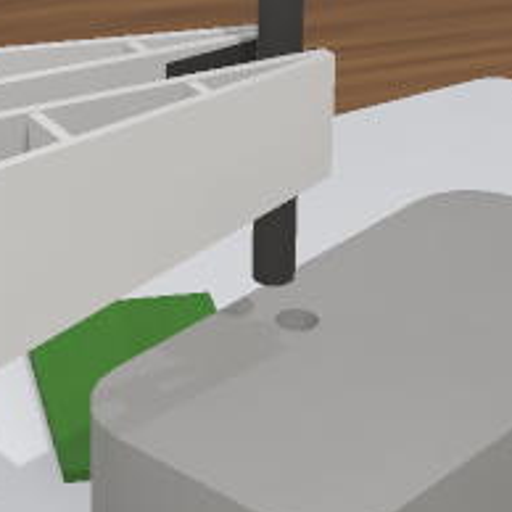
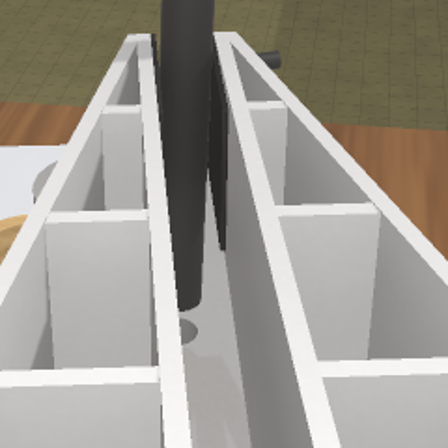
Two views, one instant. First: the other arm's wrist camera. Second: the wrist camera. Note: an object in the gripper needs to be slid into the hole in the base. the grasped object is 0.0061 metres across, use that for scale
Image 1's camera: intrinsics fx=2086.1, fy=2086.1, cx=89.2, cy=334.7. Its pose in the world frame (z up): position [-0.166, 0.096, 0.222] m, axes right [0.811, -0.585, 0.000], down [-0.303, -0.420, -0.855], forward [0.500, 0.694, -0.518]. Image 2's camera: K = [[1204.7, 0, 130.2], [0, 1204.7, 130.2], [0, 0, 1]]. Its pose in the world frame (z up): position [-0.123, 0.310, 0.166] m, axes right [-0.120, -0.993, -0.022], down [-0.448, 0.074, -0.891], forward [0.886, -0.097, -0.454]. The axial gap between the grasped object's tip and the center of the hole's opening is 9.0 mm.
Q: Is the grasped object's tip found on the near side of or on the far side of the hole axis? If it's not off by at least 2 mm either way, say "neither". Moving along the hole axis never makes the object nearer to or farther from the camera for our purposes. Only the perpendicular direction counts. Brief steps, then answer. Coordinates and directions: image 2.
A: Image 2: tip at [177, 297], hole at [174, 331]
Image 1: tip at [273, 275], hole at [296, 319]
Let g be the gap along the axis, d the offset away from image 2's camera, and s the offset to the right in image 2
s ≈ 0.5 mm
In image 2 it looks 4.4 mm out along the axis: 0.8 g + 0.59 d = 4.4
In image 1 it looks -3.7 mm across the axis (right is positive): 0.83 d + 0.56 s = -3.7
Solving: g = 9.0 mm, d = -4.8 mm
Final answer: Near side
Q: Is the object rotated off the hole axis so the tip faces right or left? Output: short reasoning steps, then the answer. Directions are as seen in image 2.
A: Tip at [177, 297]
30 mm back along its center line: [184, 93]
If it were straight, that would be at [176, 88]
The difference has a component of 7.9 px right
At about 8.45 px/mm, that's 7.9 / 8.45 = 0.9 mm
Its tail end leans asin(0.9 / 30) = 2° that way, so its tip points left
Final answer: Left
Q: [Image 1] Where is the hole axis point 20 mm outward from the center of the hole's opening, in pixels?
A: [304, 197]
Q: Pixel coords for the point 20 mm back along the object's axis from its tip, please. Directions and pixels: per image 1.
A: [276, 151]
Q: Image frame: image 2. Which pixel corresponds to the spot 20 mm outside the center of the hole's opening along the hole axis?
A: [173, 205]
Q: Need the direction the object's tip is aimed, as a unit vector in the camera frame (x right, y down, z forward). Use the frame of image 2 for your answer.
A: [-0.01, 0.87, 0.49]
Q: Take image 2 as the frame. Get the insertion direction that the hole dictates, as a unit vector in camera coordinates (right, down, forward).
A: [0.02, 0.89, 0.45]
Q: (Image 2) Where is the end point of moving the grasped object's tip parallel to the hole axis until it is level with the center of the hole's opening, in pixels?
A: [178, 352]
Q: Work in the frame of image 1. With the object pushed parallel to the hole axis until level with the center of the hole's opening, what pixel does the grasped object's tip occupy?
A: [270, 329]
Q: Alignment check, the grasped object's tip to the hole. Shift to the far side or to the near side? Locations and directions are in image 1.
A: Far side
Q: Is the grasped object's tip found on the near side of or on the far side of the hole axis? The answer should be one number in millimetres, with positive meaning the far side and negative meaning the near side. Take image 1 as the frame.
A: -3.0
